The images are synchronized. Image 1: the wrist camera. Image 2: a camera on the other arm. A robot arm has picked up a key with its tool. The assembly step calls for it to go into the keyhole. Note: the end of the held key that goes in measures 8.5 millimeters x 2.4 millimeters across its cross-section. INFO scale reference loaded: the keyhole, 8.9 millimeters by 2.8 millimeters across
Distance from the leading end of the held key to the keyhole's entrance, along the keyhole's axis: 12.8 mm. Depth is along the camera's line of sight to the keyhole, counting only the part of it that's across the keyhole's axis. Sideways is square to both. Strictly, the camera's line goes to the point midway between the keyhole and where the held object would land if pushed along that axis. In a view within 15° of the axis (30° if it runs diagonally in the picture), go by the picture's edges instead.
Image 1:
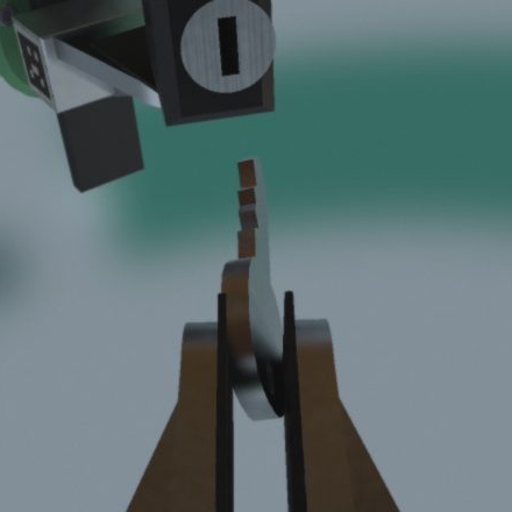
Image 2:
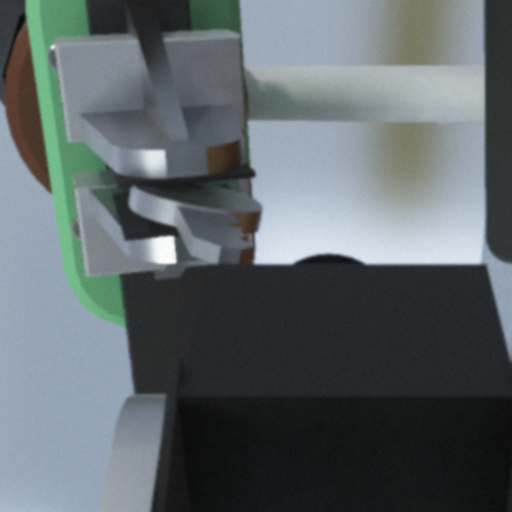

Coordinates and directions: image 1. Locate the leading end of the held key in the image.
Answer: [251, 163]

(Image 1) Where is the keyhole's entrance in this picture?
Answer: [228, 46]

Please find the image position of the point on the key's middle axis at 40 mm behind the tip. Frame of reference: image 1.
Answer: [257, 408]

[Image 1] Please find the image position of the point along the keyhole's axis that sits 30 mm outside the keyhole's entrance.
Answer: [272, 142]

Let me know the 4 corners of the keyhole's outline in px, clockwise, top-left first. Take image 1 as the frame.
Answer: [217, 18], [235, 15], [239, 73], [221, 76]

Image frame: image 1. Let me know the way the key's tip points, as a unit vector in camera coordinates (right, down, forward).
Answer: [-0.01, -0.84, 0.54]

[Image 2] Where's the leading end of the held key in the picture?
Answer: [229, 257]

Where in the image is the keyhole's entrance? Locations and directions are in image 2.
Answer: [329, 310]

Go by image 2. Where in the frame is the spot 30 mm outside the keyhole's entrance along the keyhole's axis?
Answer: [332, 202]

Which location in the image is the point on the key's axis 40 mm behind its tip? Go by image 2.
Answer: [187, 191]

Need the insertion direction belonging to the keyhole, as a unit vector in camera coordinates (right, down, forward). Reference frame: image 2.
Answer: [0.00, 0.56, -0.83]

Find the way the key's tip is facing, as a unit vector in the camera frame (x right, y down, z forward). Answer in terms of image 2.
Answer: [0.27, 0.38, -0.88]

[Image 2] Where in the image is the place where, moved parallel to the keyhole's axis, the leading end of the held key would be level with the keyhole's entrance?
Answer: [218, 308]

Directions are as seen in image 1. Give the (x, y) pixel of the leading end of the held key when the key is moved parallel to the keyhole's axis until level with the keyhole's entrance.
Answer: [235, 123]

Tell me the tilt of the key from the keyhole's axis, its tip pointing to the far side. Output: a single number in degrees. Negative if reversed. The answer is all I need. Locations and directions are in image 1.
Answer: -12

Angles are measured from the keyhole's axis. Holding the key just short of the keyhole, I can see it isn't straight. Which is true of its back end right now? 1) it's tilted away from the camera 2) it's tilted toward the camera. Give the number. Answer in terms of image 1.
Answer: 1

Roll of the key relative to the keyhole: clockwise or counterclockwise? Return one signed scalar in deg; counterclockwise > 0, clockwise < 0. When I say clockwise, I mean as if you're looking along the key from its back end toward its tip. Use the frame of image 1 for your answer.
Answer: 14

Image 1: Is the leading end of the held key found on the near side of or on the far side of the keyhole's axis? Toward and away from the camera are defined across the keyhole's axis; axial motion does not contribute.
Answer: Far side

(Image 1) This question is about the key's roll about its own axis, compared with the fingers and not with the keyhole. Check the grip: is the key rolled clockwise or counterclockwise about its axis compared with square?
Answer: Counterclockwise

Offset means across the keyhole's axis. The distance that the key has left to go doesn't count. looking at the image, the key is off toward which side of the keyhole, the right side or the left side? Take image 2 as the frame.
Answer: the left side

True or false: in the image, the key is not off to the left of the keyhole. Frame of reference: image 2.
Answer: False
